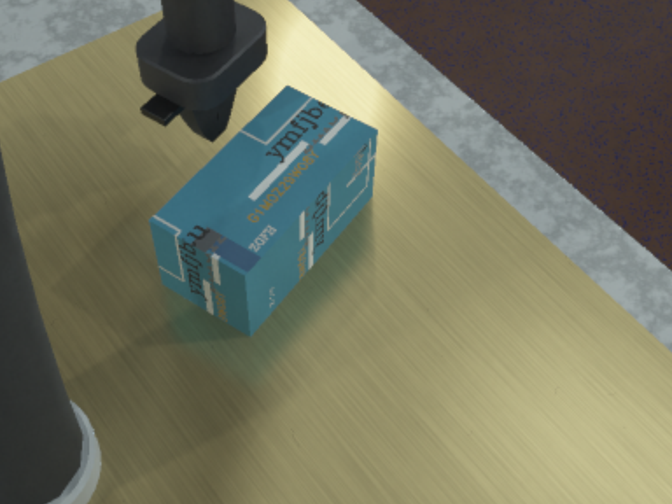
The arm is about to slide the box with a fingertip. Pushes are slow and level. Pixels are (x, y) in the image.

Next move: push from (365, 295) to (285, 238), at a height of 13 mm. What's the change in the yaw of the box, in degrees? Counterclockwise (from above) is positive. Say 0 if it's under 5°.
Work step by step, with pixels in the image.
In the image, it goes mostly left.
The center of mass is at (269, 207). Projected to the push's height, it's at (270, 227).
The push's line passes through the center of mass.
Pushing left, through the center of mass, slides it with almost no turn.
Answer: 0
